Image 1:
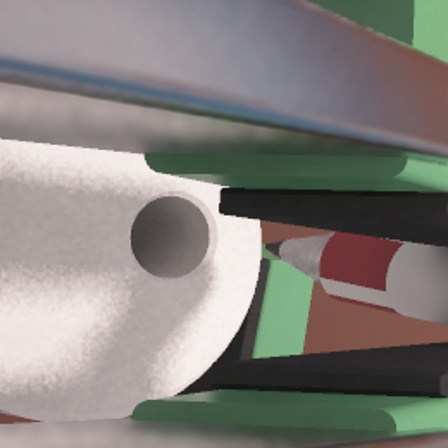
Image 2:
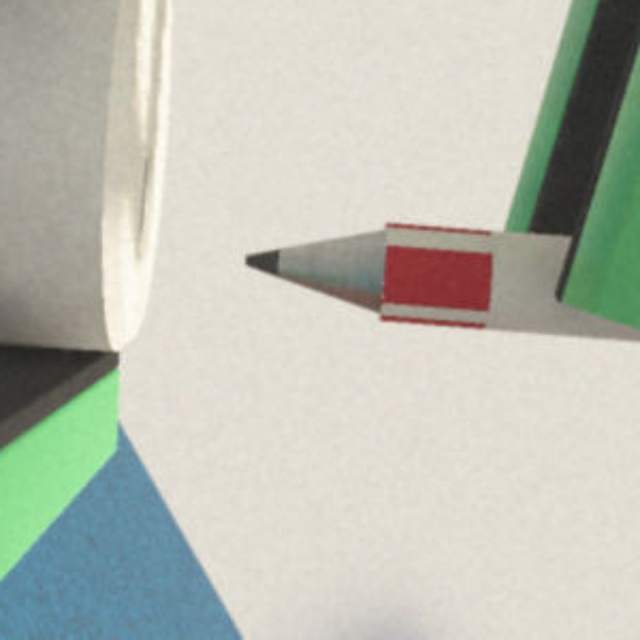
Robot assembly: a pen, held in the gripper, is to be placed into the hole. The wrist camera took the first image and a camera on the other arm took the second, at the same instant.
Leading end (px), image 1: (268, 246)
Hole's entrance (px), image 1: (175, 237)
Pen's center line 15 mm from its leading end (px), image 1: (354, 264)
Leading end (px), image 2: (245, 260)
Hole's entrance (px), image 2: (147, 201)
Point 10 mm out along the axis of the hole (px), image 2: (243, 207)
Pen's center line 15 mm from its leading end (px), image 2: (389, 271)
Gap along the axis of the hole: 10.6 mm
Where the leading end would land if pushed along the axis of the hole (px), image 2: (143, 254)
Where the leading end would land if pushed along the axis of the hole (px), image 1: (212, 240)
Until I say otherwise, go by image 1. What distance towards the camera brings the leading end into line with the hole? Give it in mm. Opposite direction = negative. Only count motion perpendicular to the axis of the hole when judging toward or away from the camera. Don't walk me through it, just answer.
5.5
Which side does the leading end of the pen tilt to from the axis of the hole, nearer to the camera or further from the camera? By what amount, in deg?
1.0° nearer
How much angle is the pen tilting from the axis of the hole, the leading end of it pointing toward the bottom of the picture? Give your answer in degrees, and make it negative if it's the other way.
-4.7
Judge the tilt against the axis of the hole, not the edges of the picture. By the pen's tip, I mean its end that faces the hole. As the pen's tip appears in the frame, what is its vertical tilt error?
Tip tilted up
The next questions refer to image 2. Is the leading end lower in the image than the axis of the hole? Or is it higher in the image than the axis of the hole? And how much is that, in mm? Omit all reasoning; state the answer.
5.5 mm lower
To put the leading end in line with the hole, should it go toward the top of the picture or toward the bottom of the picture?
Up
